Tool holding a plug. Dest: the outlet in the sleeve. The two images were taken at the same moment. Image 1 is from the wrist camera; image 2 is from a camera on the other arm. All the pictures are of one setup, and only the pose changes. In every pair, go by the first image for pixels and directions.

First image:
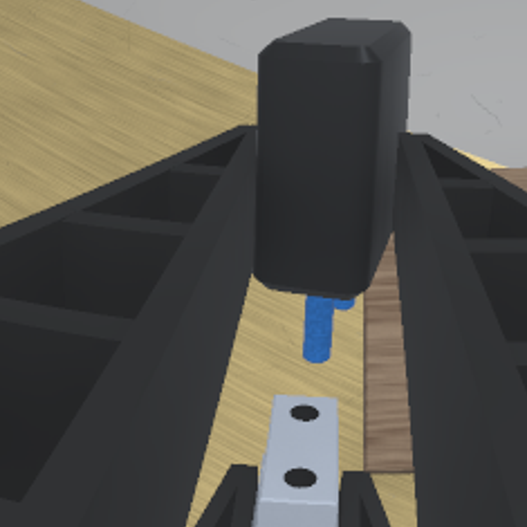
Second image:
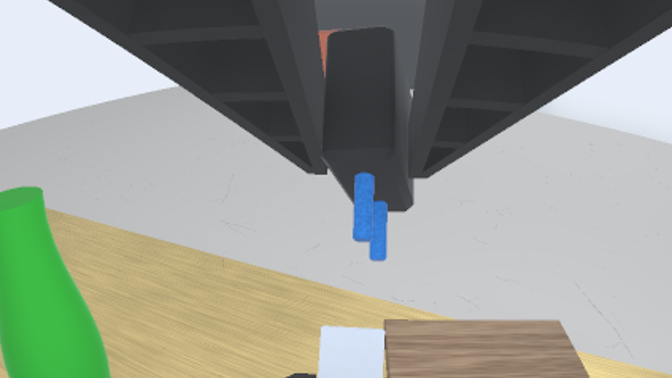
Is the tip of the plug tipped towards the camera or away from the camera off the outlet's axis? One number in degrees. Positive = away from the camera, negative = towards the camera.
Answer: 0.0
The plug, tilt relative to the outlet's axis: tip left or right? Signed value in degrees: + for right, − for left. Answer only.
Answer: 0.8
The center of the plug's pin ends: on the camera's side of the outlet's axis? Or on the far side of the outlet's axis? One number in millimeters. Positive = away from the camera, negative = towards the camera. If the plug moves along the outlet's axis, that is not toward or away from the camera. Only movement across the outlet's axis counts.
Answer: 6.0
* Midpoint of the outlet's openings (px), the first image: (302, 443)

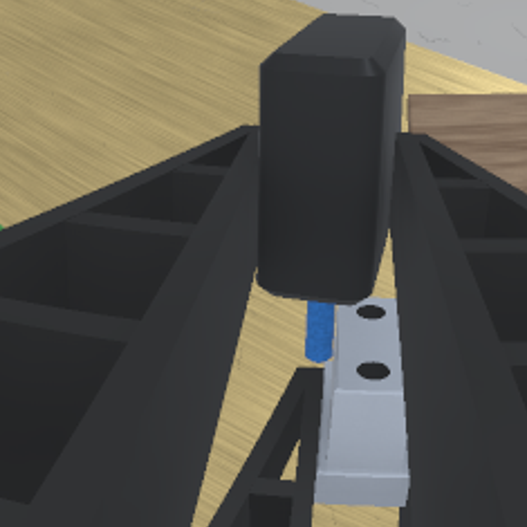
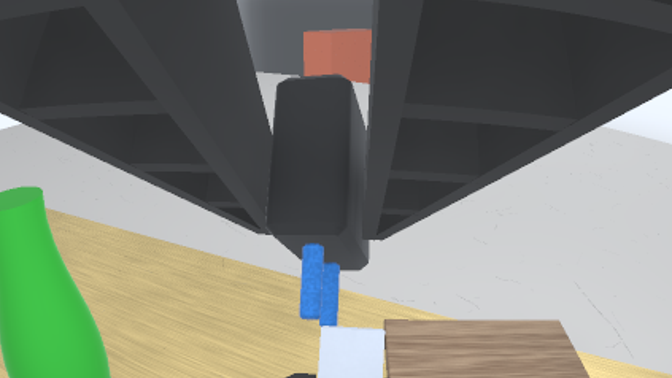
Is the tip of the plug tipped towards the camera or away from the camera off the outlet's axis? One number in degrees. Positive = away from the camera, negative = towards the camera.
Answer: 0.9
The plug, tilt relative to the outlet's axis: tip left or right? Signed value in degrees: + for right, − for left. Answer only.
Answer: 1.0
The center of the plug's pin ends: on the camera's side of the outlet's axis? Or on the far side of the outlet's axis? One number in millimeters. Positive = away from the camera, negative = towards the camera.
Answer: 0.2
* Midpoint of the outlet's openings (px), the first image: (372, 339)

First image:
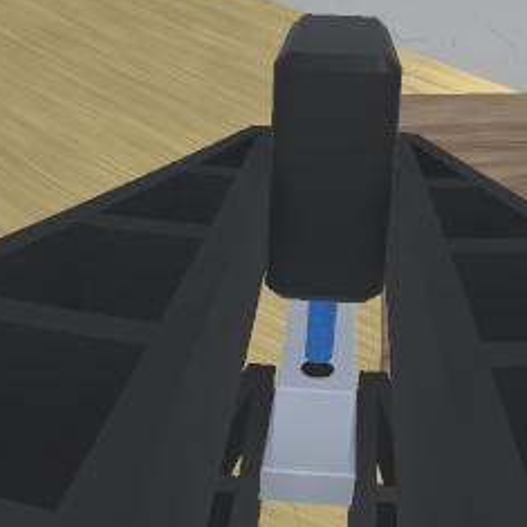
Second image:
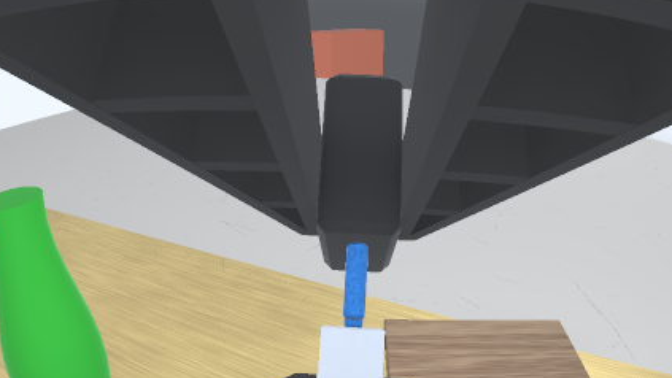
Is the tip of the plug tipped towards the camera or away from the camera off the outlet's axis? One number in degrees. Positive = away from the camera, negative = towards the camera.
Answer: 0.0
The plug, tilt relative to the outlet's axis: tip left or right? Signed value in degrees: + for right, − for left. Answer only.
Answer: 0.0
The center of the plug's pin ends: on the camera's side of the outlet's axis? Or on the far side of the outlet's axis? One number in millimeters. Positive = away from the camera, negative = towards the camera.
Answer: 0.0
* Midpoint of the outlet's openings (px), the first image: (320, 338)
